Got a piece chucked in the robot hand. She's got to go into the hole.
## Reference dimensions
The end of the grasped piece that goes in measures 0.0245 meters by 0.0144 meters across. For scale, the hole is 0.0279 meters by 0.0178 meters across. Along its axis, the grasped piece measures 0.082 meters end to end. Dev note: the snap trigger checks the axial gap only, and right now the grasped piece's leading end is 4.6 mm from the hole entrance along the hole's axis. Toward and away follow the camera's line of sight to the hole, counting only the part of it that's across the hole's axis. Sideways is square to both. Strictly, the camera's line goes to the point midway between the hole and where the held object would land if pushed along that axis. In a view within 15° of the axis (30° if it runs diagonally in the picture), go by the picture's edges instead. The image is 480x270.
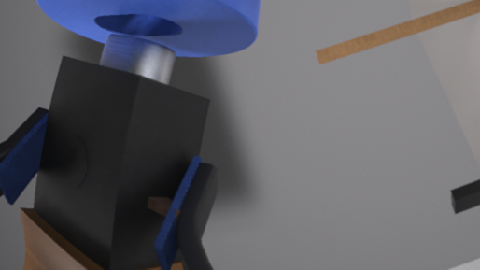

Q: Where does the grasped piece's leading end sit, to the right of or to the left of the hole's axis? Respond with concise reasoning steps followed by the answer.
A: Tip at (141, 43), hole at (137, 26)
Gap along the axis ≈ 4.6 mm
Pushed straight in, it lands at (143, 27)
Its miss has a component of 6.8 px to the right
Scale that way ≈ 3.37 px/mm
Offset = 6.8 / 3.37 = 2.0 mm
So: right
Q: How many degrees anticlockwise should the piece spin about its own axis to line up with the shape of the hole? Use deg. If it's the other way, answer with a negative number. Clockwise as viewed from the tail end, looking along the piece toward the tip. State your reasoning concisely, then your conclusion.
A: Across its tip, its midline runs from (124, 35) to (157, 50)
Matched to the hole, that would run from (127, 35) to (153, 50)
So it's rolled about 13° anticlockwise
So: -13
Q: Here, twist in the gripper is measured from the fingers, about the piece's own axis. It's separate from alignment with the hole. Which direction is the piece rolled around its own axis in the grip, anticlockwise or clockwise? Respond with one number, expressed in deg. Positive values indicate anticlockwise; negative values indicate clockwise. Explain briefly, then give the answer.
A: Across its tip, its midline runs from (124, 35) to (157, 50)
Square in the fingers, that would run from (131, 36) to (149, 49)
So it's rolled about 25° anticlockwise
So: 25
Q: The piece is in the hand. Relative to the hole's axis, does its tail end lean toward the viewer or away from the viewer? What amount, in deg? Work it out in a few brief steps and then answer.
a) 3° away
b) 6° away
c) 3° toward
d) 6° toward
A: If it were straight, the piece would be seen about 76° from end-on
It's seen about 82° from end-on
Its tail end leans 82 - 76 = 6° away from the viewer, so its tip points toward the viewer
So: b
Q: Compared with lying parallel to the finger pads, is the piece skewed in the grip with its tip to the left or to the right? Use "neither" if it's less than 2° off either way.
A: neither
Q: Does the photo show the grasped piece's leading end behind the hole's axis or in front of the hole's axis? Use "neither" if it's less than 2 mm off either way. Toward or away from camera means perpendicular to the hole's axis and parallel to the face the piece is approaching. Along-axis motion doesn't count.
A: neither
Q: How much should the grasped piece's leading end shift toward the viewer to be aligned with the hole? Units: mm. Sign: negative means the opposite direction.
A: 0.2
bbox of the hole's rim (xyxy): [95, 14, 181, 36]
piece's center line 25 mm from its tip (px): (119, 131)
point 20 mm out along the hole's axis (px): (127, 97)
